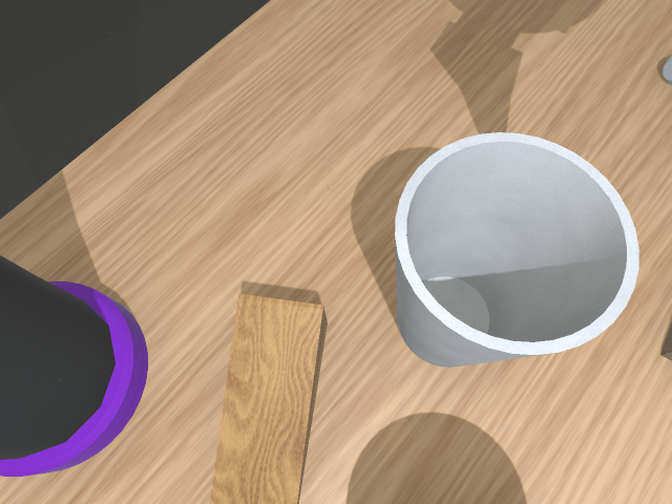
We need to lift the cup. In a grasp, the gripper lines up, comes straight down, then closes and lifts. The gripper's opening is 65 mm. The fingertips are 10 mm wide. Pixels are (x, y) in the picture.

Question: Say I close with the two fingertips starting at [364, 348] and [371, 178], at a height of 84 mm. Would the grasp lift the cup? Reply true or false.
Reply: false
